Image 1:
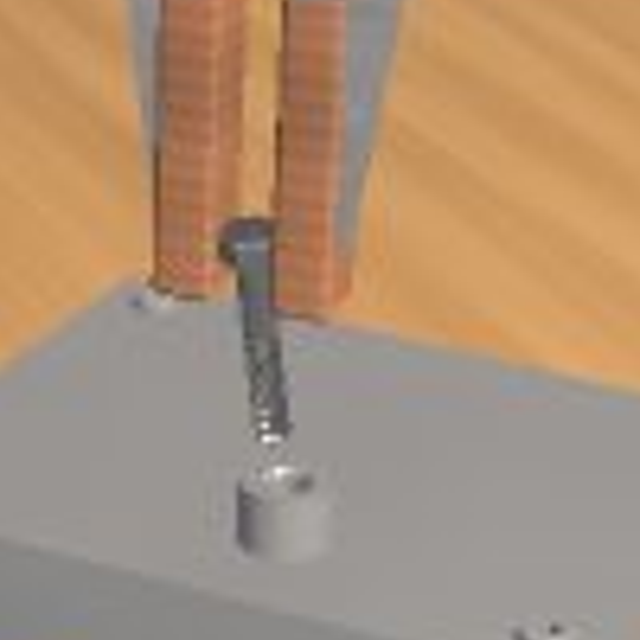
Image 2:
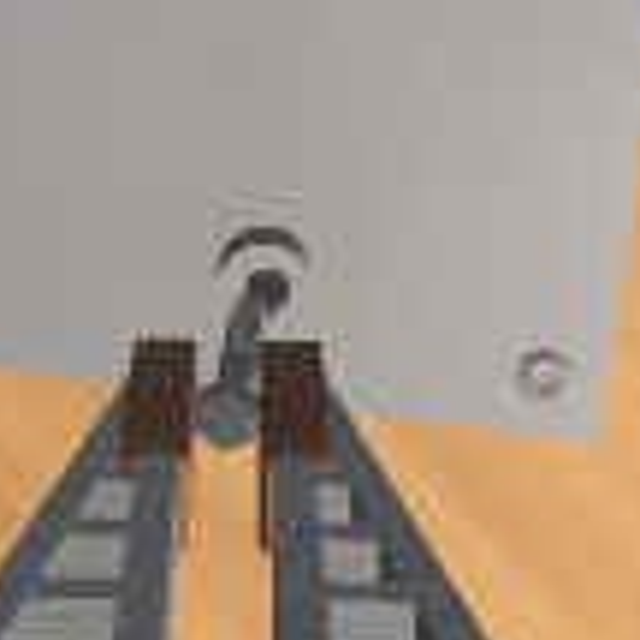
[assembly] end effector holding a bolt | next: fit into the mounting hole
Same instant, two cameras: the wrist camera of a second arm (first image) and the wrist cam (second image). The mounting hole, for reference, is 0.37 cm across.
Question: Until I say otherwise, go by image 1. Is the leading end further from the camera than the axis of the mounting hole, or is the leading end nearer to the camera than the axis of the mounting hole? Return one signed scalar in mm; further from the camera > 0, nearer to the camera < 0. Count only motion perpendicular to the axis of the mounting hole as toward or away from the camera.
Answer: 0
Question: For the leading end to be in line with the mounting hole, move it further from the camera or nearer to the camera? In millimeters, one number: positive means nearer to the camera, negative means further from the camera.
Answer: 0
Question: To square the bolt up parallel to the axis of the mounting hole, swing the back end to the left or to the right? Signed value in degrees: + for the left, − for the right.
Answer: -8
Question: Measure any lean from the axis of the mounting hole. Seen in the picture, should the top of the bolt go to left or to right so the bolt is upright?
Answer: right
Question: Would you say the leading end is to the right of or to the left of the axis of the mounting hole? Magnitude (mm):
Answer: 1 mm left
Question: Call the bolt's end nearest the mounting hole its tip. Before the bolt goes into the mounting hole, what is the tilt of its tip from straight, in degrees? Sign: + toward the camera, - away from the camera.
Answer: -7°
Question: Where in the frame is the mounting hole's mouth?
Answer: (287, 479)
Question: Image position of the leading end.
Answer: (272, 434)
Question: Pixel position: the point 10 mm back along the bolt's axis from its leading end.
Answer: (260, 325)
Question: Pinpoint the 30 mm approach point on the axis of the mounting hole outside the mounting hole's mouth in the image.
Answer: (305, 121)
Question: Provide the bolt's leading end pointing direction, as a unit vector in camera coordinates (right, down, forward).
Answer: [0.09, 0.74, 0.67]
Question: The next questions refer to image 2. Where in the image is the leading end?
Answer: (249, 309)
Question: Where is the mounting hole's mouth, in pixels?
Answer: (264, 290)
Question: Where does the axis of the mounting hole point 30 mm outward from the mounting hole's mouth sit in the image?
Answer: (268, 417)
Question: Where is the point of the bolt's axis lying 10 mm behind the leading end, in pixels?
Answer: (236, 368)
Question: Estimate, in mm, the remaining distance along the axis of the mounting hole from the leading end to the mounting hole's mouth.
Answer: 4 mm
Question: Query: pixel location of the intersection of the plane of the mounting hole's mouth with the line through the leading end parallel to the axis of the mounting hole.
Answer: (249, 294)
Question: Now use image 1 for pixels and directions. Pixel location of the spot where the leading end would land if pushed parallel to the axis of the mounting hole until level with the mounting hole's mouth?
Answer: (270, 479)
